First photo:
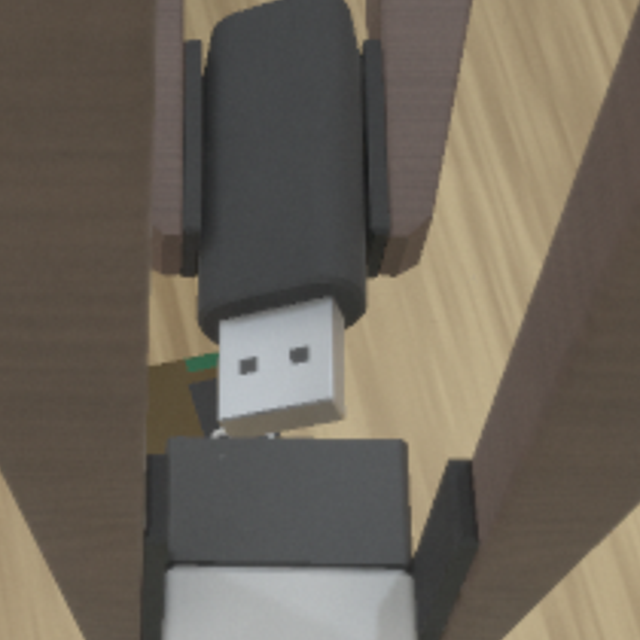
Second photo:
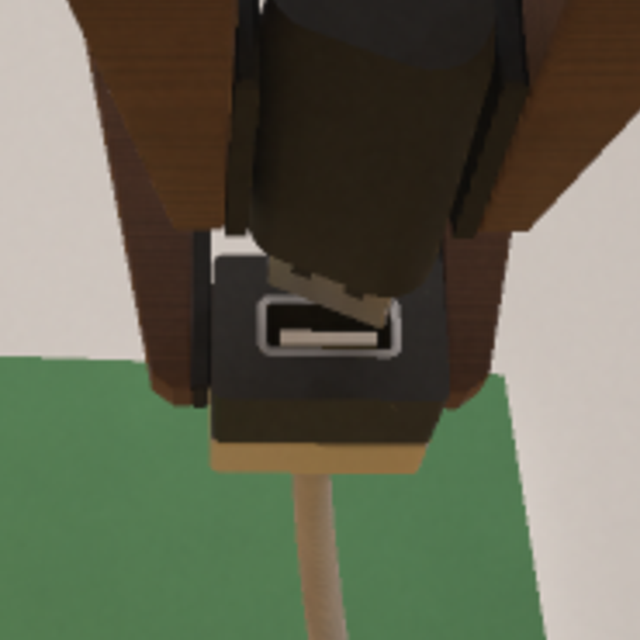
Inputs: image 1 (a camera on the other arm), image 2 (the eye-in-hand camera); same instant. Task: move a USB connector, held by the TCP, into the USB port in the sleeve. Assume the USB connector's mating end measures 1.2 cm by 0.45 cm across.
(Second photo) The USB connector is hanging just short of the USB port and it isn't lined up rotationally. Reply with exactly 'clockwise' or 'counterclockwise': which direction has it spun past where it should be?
clockwise
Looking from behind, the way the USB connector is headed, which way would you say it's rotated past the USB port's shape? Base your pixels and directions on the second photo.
Clockwise.
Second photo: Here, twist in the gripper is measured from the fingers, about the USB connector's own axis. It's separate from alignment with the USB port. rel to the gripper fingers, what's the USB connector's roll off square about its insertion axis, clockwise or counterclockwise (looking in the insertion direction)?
clockwise
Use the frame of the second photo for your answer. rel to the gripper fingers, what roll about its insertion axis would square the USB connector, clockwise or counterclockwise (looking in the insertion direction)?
counterclockwise
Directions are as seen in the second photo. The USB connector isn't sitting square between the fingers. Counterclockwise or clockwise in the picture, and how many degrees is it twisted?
Clockwise, 24°
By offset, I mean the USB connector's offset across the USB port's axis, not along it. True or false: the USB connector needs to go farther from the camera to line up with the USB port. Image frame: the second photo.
False
